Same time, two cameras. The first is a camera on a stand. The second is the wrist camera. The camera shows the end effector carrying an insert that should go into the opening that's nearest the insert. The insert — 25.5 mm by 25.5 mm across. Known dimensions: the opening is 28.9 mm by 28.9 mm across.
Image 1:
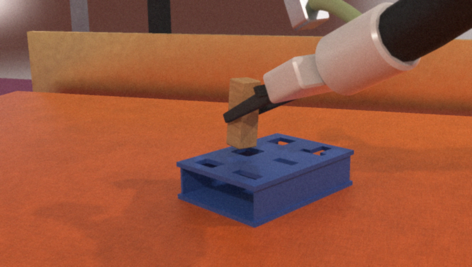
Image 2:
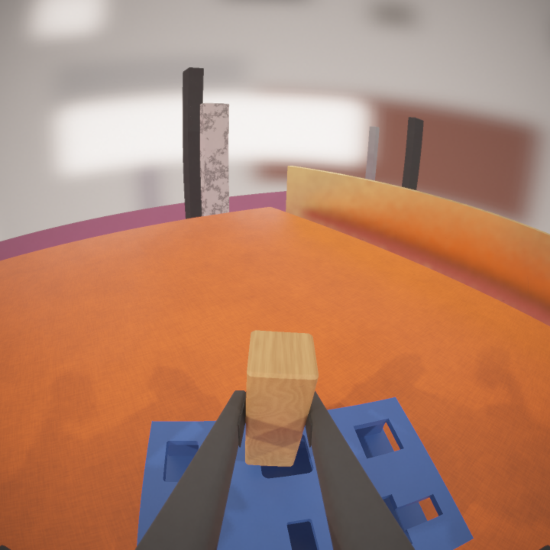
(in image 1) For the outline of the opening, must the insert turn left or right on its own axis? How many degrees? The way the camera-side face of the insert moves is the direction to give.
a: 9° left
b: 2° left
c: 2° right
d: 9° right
d
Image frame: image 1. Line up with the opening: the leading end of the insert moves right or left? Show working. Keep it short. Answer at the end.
Lower end at [241, 145], opening at [247, 151]
Gap along the axis ≈ 8.6 mm
Pushed straight in, it lands at [241, 152]
Its miss has a component of 6.3 px left
Scale that way ≈ 0.88 px/mm
Offset = 6.3 / 0.88 = 7.2 mm
So: right
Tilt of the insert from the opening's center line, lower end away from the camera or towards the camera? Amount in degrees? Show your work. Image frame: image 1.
If it were straight, the insert would be seen about 74° from end-on
It's seen about 74° from end-on
Its tail end leans 74 - 74 = 0°
So: 0°
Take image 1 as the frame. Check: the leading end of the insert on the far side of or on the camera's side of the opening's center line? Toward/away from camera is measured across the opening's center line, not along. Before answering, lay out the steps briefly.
Image 1: lower end at [241, 145], opening at [247, 151]
Image 2: lower end at [269, 446], opening at [284, 454]
Let g be the gap along the axis, d the offset away from image 1's camera, and s the offset to the right in image 1
s ≈ -7.1 mm
In image 1 it looks 6.8 mm out along the axis: 0.96 g + 0.28 d = 6.8
In image 2 it looks 3.7 mm out along the axis: 0.5 g + 0.74 d - 0.45 s = 3.7
Solving: g = 8.6 mm, d = -5.1 mm
So: camera's side
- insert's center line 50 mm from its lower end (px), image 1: [244, 102]
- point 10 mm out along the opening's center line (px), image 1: [247, 143]
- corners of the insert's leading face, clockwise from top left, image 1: [226, 144], [243, 141], [255, 146], [239, 149]
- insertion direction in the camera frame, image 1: [0.01, 0.97, 0.25]
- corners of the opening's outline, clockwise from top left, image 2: [256, 437], [303, 432], [314, 472], [262, 479]
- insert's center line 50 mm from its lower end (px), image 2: [277, 392]
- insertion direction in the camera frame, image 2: [-0.03, 0.90, 0.43]
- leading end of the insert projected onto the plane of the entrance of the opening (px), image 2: [269, 454]
